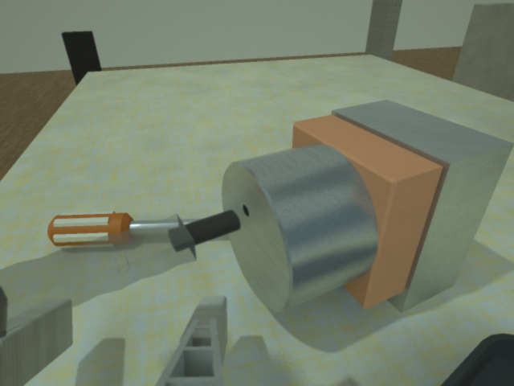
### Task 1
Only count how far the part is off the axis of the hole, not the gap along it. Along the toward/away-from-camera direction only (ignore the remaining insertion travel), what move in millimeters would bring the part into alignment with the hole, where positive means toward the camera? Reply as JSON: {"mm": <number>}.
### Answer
{"mm": -51.4}
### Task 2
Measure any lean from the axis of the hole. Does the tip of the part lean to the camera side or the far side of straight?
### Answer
It leans to the far side, by 3°.
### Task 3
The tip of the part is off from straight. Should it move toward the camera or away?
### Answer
toward
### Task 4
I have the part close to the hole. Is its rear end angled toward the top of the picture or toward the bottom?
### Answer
Bottom
